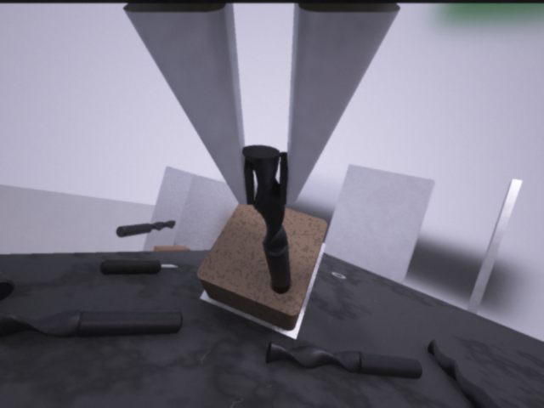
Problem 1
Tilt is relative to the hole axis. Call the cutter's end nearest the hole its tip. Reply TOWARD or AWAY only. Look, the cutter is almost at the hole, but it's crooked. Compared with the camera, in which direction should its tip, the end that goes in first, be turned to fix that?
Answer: TOWARD

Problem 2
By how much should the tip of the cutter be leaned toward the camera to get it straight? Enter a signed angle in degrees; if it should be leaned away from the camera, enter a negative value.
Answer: 4°

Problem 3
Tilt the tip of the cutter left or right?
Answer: Left

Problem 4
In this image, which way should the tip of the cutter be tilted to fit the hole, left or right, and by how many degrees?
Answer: Left, 5 degrees

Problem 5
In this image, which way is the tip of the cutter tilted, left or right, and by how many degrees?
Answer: Right, 5 degrees
